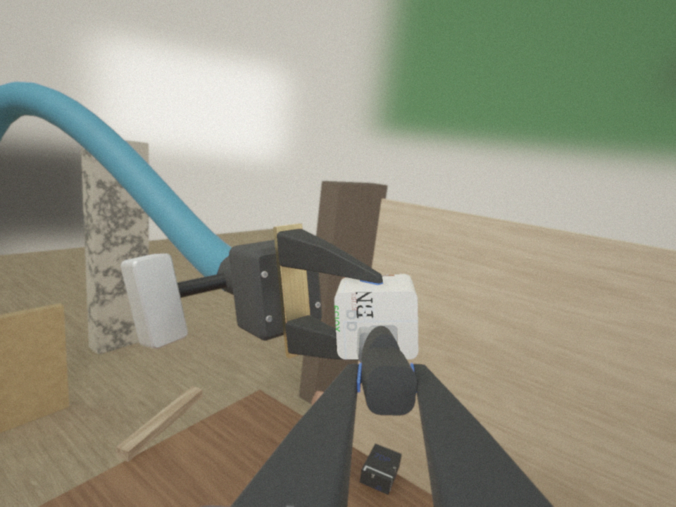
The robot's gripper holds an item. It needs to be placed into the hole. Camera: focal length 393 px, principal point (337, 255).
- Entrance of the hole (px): (383, 338)
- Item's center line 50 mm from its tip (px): (388, 383)
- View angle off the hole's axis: 23°
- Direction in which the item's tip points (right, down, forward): [-0.05, -0.12, 0.99]
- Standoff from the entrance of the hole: 16.5 mm
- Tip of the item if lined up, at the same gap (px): (383, 351)
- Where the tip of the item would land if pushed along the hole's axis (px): (372, 328)
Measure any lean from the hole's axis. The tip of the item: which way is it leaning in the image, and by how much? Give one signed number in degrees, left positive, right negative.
9°
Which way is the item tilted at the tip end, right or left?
Left
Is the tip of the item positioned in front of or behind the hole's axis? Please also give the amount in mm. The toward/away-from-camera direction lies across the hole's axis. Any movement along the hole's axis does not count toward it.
In front, 5.9 mm
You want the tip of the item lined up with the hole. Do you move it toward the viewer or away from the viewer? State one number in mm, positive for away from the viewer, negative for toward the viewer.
5.9
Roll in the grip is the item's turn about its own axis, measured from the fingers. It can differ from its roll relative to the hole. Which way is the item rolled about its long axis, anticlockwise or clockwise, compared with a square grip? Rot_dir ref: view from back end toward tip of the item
Clockwise
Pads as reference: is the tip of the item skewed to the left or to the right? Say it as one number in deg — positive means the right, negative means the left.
-9
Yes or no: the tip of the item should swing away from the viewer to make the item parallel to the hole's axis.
No
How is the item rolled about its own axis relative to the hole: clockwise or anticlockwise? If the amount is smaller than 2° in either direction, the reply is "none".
Clockwise
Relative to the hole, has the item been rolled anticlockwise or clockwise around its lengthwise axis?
Clockwise
